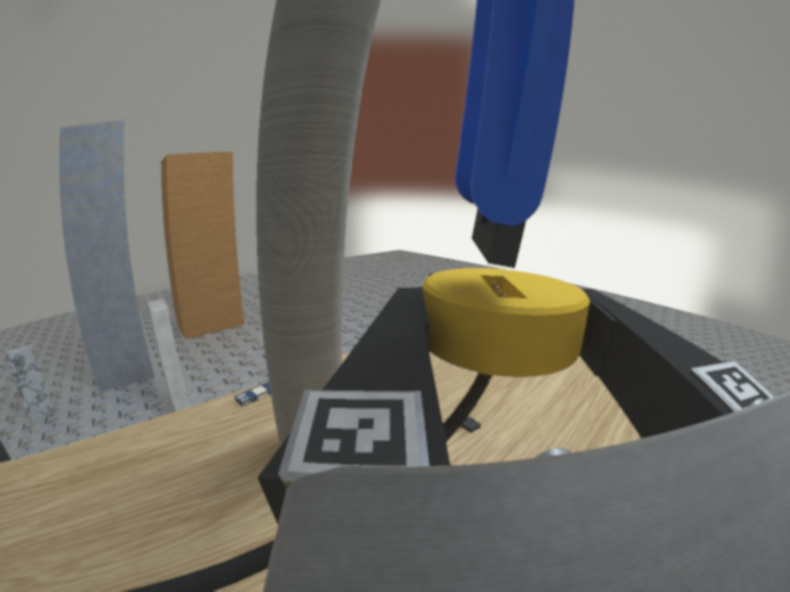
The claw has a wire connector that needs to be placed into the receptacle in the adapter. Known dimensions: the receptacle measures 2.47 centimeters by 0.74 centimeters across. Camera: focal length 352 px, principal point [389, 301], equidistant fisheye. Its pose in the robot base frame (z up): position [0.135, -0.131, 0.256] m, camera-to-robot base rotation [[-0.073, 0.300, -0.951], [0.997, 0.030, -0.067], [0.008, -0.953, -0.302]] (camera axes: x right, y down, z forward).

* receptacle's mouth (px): [501, 285]
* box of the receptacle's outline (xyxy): [479, 274, 528, 298]
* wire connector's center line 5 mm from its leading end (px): [494, 233]
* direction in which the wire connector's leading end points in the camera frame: [-0.14, 0.91, 0.39]
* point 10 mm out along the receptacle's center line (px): [504, 247]
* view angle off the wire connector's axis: 78 degrees
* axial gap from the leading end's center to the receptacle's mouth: 8.8 mm
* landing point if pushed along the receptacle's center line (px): [487, 286]
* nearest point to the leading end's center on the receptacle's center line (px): [503, 252]
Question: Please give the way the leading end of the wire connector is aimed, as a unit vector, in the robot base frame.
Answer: [-0.09, -0.13, -0.99]
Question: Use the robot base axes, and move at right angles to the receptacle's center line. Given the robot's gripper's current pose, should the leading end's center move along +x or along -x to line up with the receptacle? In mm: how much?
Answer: -x, 2.1 mm
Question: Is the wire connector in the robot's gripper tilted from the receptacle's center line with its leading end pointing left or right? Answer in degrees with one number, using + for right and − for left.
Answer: -9
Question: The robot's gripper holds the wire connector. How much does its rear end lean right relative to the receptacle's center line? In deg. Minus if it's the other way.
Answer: 9
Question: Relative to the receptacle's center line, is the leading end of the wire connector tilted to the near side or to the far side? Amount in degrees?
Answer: far side, 5 degrees
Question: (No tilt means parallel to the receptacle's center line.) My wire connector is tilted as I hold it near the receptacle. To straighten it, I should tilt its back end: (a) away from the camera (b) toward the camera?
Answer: a
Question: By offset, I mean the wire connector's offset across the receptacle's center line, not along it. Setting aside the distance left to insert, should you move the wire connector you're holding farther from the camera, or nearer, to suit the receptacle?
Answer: Farther
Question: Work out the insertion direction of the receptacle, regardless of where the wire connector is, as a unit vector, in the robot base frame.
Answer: [0.02, 0.00, -1.00]
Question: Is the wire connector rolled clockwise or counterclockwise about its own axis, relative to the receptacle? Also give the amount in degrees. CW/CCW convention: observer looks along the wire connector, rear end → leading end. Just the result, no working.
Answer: counterclockwise, 1 degree
